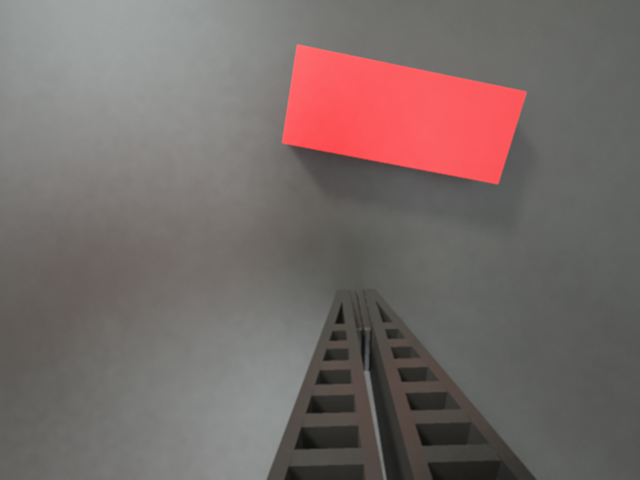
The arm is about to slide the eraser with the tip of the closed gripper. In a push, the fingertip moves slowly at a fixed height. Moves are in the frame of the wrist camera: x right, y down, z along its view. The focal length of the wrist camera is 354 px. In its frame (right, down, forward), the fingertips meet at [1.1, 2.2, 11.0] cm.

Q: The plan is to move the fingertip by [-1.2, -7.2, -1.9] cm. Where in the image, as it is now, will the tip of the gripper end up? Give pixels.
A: [315, 42]

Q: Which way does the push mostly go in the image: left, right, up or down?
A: up

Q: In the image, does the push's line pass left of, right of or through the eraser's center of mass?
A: Left of it

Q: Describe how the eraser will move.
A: It slides, and turns clockwise by about 45° (seen from above).

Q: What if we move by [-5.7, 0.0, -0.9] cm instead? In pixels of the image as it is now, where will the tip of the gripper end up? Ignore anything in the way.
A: [159, 315]

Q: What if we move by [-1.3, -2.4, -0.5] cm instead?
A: [315, 231]
